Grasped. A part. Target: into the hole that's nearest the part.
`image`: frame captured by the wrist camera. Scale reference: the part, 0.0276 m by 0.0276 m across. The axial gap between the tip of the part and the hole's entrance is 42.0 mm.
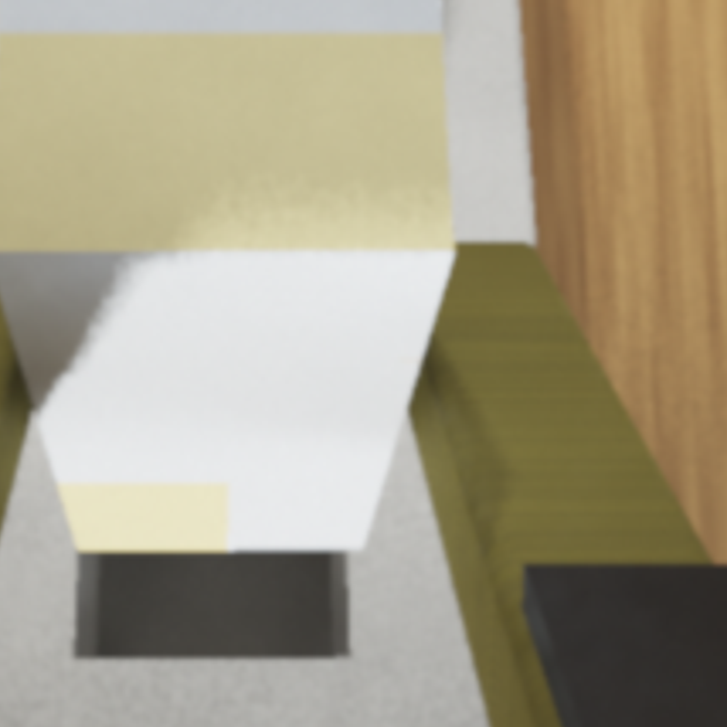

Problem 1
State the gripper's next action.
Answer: It's lined up and straight, so slide it straight in.
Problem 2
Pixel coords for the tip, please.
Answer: (220, 412)
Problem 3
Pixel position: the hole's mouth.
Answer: (212, 521)
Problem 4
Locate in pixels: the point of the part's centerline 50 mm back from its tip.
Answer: (219, 224)
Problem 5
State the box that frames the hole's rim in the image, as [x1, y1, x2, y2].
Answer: [73, 391, 351, 659]
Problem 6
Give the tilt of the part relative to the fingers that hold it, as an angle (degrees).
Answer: 37.8 deg
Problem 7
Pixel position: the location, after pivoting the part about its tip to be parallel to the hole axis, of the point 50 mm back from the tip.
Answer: (215, 224)
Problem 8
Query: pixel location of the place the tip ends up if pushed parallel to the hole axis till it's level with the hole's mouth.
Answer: (222, 512)
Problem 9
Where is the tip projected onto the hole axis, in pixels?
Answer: (207, 423)
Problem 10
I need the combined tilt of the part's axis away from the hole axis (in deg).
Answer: 0.4 deg
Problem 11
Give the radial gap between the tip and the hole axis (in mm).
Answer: 2 mm
